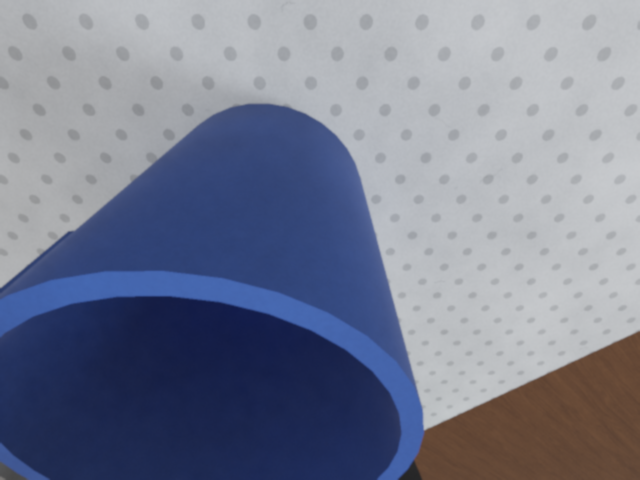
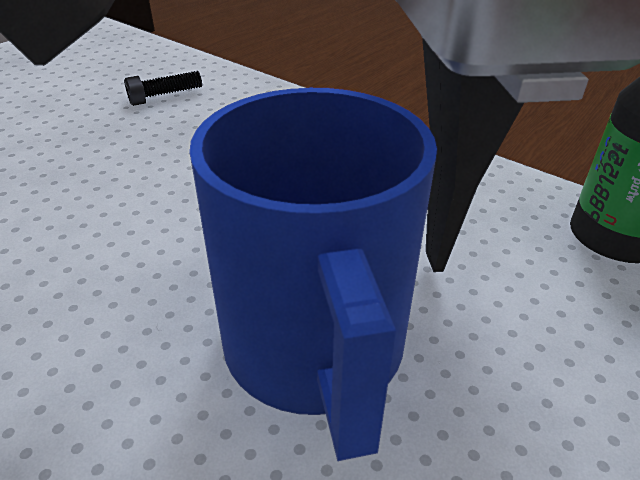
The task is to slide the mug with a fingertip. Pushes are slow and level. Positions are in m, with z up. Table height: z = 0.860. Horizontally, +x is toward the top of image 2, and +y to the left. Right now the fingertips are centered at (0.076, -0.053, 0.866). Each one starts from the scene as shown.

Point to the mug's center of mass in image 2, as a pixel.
(317, 276)

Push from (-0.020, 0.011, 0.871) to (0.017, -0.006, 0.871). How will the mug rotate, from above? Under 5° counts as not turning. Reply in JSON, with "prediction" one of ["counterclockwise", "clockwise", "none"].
{"prediction": "counterclockwise"}

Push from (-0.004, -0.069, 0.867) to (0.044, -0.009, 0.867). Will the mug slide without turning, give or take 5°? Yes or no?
No

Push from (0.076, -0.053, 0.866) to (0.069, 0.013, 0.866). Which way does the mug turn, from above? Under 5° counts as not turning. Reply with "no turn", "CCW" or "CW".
CCW
